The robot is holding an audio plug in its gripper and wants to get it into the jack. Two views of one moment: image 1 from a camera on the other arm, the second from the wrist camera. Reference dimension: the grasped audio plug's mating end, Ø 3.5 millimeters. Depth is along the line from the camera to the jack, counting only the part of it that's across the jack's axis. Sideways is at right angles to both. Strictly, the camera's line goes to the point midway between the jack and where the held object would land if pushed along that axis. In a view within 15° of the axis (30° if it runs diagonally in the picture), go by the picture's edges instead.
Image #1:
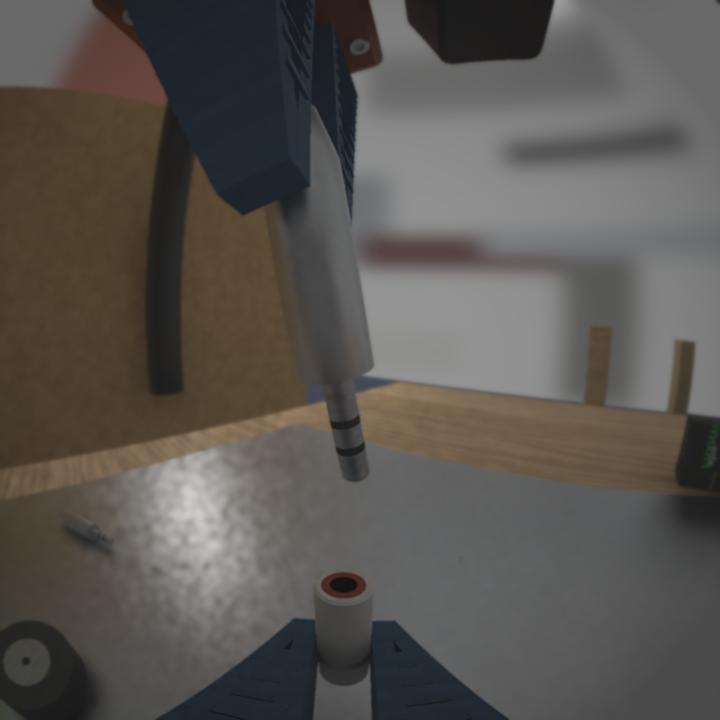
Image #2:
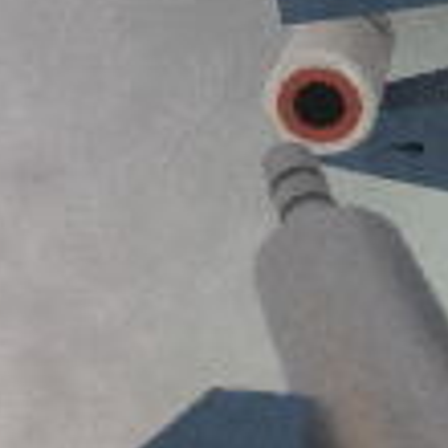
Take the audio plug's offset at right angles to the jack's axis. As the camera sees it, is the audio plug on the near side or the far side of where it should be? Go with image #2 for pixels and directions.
the near side

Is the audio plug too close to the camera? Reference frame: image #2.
Yes.

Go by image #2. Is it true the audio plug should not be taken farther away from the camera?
No

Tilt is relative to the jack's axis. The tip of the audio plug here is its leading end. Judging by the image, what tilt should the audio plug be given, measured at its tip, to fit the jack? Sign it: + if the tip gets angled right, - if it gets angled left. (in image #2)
19°

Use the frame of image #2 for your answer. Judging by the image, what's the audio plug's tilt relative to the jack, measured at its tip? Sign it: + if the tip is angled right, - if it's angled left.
-19°
